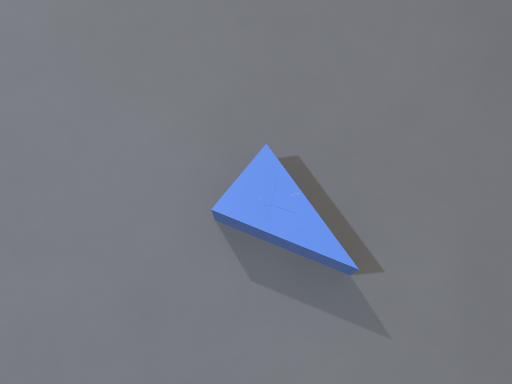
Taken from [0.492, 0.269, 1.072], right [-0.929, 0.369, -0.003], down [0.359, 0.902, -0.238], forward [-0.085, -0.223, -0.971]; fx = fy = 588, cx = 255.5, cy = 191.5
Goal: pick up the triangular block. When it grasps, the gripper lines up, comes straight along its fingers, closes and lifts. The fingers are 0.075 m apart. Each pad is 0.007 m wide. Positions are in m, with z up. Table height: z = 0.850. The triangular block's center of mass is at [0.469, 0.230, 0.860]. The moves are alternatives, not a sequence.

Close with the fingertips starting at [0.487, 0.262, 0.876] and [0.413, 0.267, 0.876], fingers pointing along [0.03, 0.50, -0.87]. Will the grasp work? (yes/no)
no

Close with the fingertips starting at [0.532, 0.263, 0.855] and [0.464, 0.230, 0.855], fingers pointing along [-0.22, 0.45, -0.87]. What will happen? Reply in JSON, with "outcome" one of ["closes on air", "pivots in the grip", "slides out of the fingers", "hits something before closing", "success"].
{"outcome": "hits something before closing"}

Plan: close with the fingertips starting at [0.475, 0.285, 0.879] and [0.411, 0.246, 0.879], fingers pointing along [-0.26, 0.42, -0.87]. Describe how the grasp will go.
The fingers miss it, and close on air.

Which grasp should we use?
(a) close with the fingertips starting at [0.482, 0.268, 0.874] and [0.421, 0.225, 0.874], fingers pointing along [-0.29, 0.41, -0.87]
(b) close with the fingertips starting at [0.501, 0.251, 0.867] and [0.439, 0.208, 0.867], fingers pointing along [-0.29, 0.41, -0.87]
(b)

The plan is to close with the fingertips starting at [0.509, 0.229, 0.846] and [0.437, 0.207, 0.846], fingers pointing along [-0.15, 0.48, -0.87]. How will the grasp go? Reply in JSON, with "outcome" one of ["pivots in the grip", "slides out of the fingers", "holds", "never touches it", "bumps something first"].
{"outcome": "bumps something first"}
